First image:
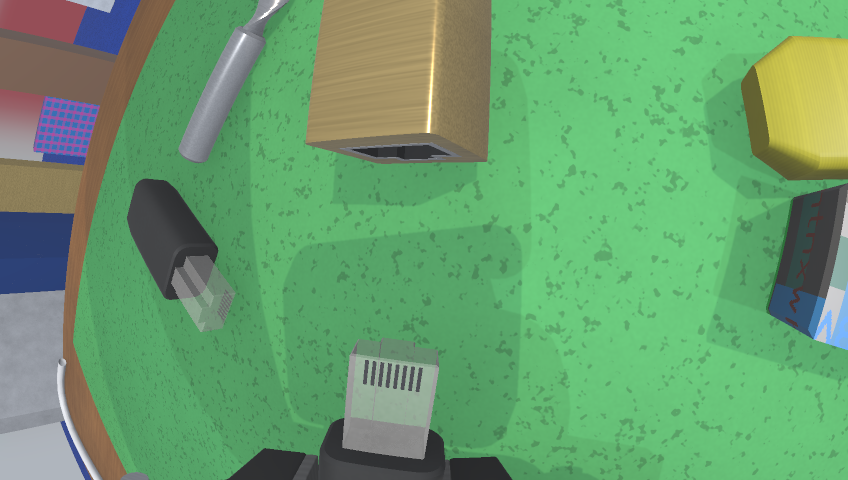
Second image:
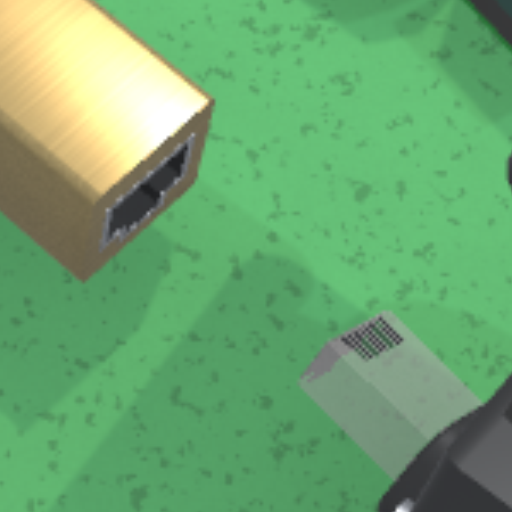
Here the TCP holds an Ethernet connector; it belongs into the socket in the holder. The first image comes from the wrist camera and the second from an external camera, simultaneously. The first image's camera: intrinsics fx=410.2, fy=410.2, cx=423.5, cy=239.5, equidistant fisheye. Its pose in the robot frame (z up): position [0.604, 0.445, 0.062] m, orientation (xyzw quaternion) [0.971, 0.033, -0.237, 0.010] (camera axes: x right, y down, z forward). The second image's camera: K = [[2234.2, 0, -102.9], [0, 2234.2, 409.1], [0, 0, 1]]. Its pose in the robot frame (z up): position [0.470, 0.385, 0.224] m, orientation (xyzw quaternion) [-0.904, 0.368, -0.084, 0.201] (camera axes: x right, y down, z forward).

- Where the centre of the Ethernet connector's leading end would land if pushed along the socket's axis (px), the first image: [407, 151]
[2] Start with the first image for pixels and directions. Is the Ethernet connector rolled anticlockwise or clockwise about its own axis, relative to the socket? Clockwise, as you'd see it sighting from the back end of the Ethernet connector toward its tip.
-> Clockwise
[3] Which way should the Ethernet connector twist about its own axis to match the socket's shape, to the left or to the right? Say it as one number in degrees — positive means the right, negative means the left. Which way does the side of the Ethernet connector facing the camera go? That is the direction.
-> -27
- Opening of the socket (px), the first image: [400, 151]
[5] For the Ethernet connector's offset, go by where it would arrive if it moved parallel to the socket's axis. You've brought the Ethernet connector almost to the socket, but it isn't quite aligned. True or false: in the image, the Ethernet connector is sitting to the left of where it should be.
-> False
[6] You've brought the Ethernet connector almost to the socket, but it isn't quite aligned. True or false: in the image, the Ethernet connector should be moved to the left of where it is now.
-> True
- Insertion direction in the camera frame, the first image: [0.06, -1.00, -0.03]
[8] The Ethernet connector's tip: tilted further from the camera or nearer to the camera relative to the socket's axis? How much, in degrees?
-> Nearer, 3 degrees
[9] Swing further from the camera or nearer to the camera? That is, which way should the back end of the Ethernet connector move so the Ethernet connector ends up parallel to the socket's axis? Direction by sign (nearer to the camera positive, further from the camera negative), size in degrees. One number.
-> 3
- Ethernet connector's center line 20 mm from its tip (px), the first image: [381, 468]
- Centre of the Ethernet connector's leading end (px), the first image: [396, 351]
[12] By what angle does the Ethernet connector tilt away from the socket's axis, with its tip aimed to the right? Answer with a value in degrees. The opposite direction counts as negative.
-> 4
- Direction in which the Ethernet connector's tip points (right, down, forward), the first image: [0.13, -0.99, -0.08]
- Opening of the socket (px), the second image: [146, 192]
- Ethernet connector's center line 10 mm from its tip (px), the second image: [409, 412]
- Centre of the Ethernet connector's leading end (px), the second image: [342, 345]
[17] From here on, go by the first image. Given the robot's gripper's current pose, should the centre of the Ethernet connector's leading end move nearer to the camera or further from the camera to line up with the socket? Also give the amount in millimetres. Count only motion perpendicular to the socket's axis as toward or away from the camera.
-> Further, 1 mm
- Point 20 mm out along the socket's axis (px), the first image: [391, 301]
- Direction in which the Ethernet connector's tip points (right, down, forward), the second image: [-0.63, -0.70, 0.32]
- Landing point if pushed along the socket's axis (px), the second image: [153, 186]
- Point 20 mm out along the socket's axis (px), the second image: [286, 310]
